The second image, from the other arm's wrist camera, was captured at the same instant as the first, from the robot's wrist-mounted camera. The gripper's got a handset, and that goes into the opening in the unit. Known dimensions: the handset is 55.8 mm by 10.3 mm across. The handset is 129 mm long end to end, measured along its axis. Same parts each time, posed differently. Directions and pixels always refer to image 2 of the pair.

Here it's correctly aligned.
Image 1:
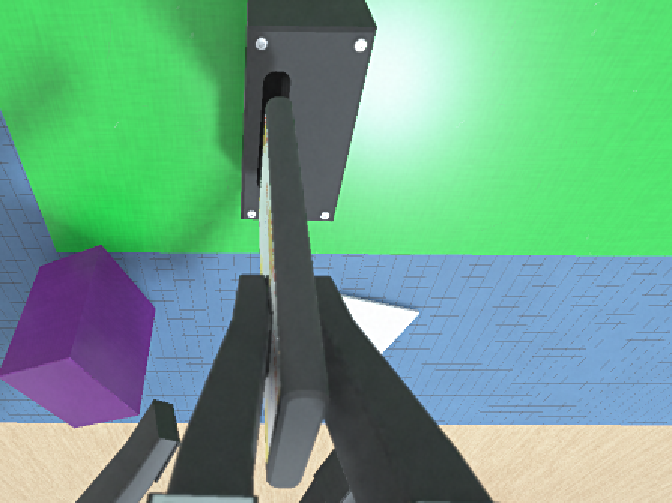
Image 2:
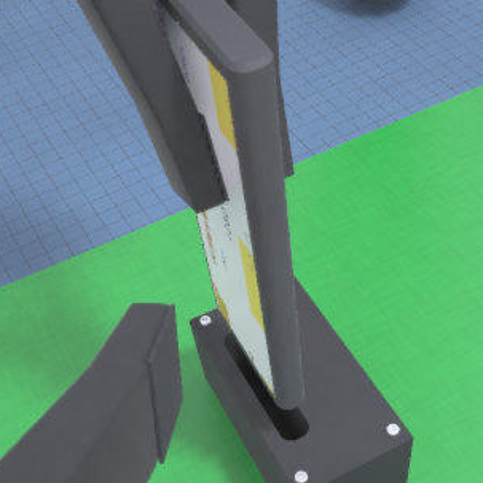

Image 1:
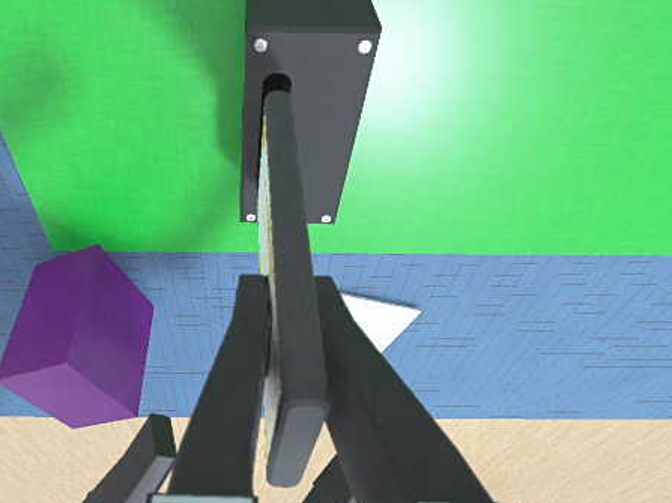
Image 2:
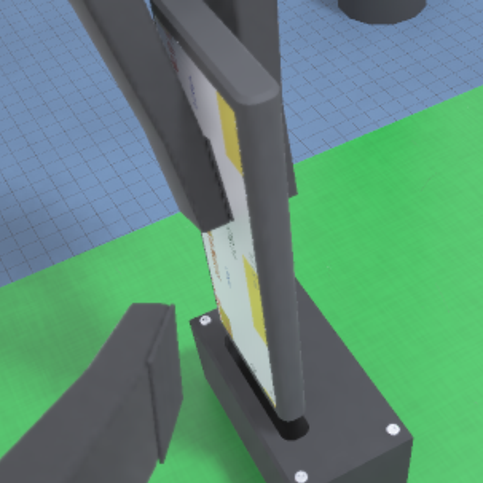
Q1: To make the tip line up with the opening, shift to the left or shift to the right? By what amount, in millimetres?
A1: right, 0.1 mm
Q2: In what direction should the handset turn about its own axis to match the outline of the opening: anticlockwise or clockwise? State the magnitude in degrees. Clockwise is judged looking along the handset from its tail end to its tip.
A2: 0°
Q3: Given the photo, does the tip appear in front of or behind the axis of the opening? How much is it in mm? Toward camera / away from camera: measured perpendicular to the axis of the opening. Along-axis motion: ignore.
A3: behind, 0.2 mm
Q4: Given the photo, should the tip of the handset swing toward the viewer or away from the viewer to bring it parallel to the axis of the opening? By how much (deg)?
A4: 0°
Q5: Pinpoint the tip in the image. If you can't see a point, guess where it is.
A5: [261, 364]

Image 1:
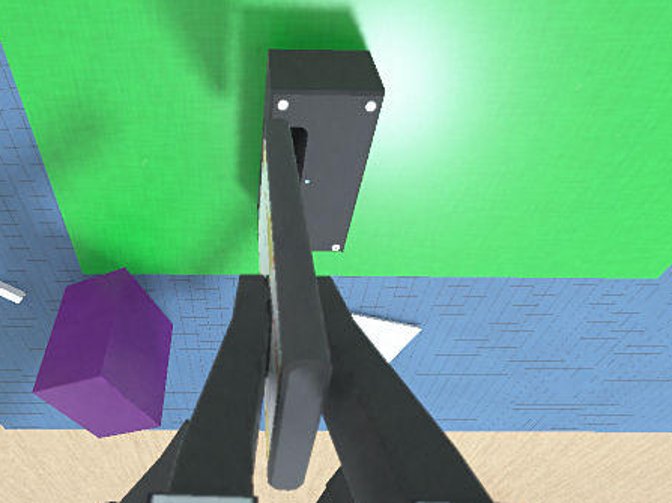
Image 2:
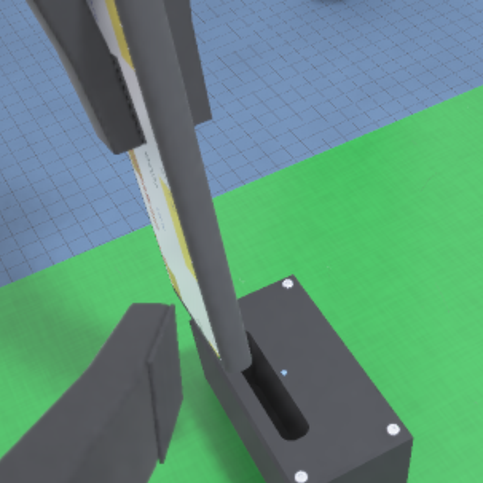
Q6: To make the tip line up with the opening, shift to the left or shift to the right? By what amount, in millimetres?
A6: right, 15.0 mm
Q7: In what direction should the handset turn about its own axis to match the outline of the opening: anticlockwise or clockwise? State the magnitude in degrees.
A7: 0°
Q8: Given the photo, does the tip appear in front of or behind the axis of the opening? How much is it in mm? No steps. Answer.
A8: behind, 12.9 mm
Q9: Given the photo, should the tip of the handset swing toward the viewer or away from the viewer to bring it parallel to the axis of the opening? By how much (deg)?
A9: away, 7°
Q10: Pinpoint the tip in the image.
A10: [211, 324]
